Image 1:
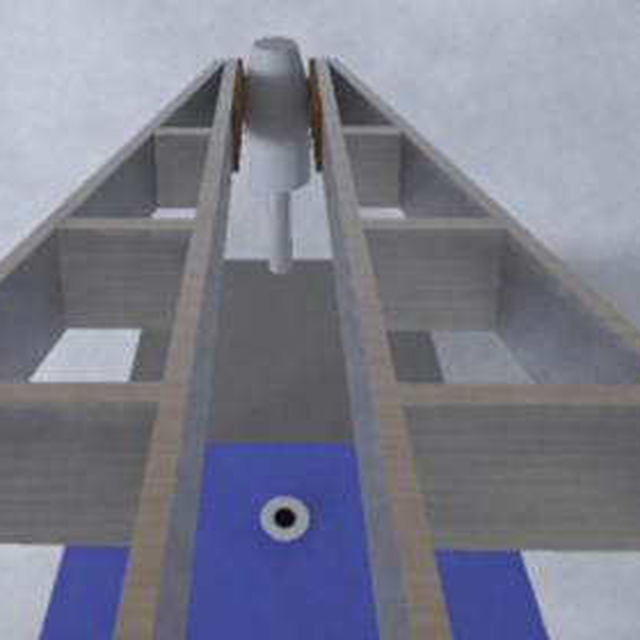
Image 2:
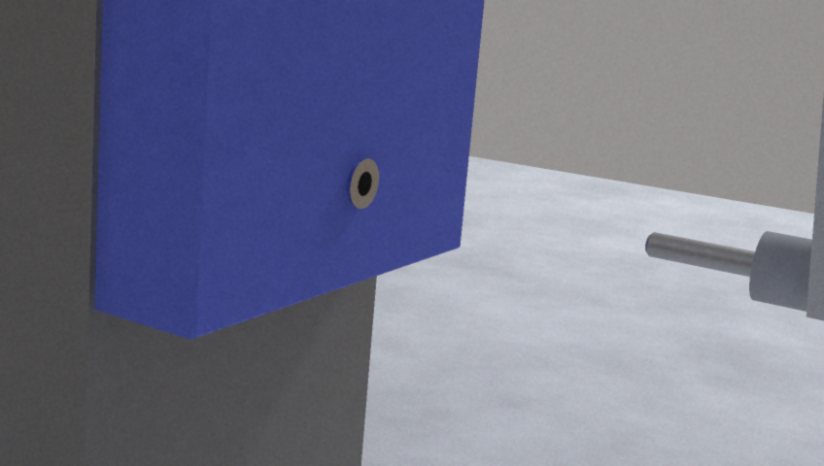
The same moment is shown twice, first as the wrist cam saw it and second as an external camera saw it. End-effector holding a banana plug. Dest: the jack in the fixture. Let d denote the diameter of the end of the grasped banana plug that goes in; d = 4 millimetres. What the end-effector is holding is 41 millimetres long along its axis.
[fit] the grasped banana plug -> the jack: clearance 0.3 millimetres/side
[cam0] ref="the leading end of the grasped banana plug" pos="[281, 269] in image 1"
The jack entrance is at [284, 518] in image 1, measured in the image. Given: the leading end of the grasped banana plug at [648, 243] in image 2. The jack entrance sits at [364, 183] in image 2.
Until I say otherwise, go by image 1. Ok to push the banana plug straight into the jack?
Yes. It's lined up and straight, so push it straight in.
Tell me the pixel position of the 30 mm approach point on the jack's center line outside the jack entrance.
[283, 386]
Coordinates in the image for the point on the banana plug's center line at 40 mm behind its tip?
[275, 51]
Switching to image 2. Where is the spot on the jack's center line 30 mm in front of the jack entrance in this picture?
[512, 215]
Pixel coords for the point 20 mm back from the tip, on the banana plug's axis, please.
[773, 268]
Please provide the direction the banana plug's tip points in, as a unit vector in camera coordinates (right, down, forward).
[-0.86, -0.19, 0.48]
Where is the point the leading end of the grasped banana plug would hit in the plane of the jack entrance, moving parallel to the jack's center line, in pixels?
[365, 183]
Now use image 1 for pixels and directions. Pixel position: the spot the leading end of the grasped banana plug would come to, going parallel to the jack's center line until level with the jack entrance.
[283, 518]
